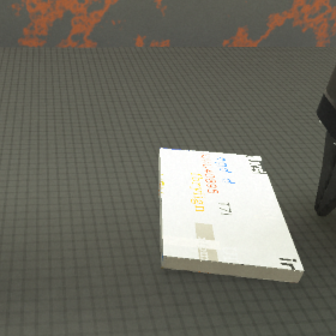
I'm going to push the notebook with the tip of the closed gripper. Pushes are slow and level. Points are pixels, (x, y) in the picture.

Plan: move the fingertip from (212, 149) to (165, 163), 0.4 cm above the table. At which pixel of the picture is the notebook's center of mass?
(217, 204)

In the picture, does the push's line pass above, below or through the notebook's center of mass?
Above it

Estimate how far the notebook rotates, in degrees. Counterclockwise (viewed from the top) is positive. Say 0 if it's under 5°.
18
